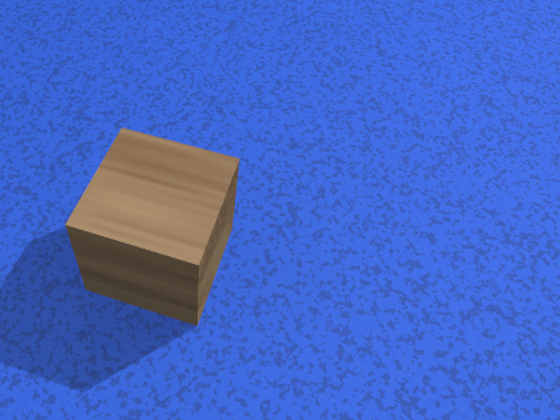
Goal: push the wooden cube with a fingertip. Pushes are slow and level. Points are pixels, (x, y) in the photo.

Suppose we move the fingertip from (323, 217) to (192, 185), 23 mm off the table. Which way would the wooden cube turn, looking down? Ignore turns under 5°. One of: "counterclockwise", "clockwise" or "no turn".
counterclockwise
